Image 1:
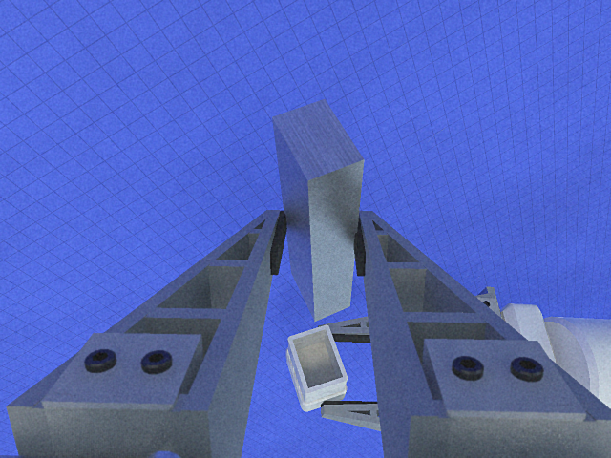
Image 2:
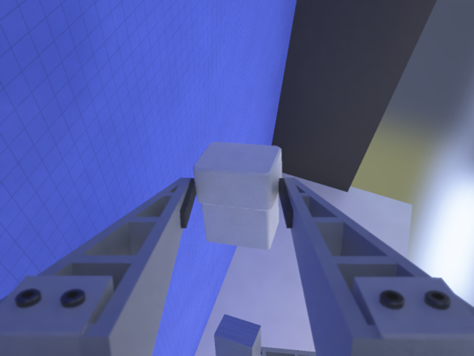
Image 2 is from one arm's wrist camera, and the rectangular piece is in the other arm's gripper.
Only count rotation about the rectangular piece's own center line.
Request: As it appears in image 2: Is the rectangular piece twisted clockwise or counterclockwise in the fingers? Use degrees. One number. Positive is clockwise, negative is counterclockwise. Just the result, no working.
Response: 26
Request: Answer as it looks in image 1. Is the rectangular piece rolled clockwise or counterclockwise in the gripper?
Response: counterclockwise
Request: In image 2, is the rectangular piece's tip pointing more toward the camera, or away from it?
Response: toward
